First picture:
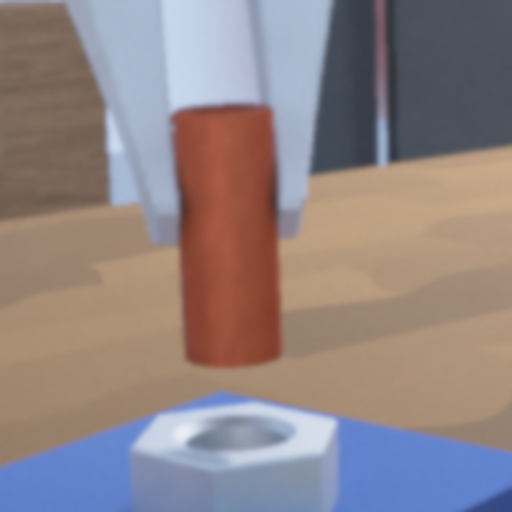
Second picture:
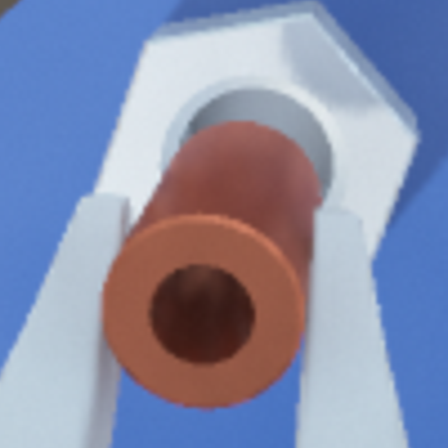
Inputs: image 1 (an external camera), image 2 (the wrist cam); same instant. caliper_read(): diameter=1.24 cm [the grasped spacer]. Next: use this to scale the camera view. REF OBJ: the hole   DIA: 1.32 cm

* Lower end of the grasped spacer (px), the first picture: (233, 355)
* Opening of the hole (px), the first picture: (235, 432)
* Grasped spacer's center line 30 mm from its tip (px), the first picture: (222, 115)
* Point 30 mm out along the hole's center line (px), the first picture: (227, 197)
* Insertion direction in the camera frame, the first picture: [0.03, 0.98, 0.21]
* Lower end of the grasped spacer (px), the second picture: (241, 199)
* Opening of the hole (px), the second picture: (253, 168)
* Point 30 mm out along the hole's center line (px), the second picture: (217, 262)
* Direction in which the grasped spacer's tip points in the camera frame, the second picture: [-0.01, -0.01, 1.00]
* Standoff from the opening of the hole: 10 mm
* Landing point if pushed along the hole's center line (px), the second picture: (251, 172)
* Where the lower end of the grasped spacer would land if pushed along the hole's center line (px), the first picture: (236, 431)

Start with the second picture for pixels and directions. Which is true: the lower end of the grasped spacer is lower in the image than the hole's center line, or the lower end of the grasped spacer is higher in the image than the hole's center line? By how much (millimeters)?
0 mm

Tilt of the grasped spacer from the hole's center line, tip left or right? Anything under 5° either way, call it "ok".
ok
